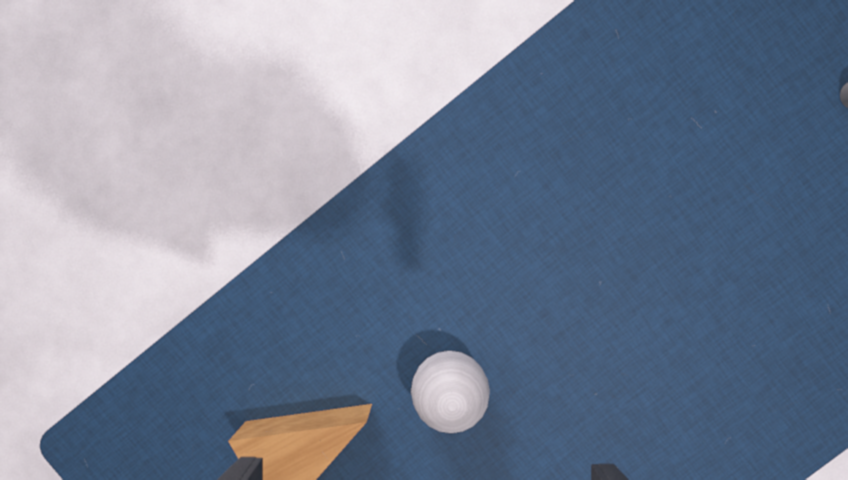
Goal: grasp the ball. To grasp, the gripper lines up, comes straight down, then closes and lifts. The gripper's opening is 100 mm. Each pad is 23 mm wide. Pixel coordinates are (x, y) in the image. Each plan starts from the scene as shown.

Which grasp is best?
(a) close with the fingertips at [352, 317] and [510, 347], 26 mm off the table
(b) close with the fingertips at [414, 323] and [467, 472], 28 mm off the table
(b)
